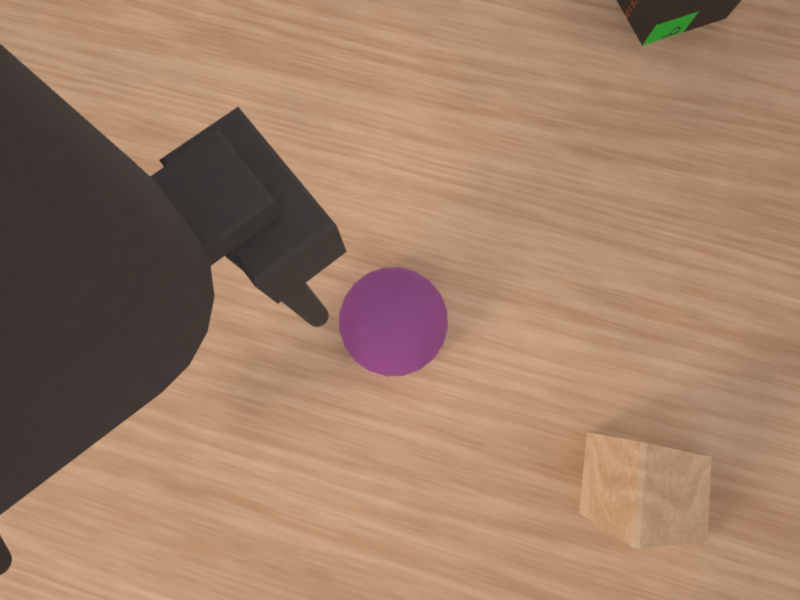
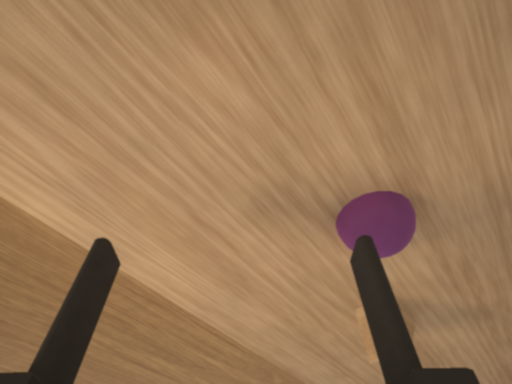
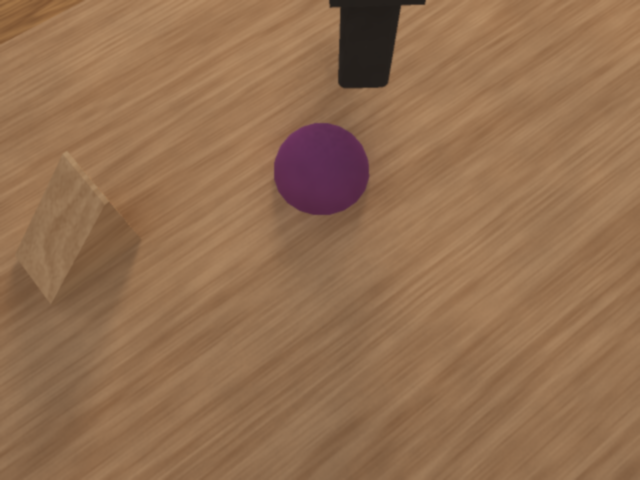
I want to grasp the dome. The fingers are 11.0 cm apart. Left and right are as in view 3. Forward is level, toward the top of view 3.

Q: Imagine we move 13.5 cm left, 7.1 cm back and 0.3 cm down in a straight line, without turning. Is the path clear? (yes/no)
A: no
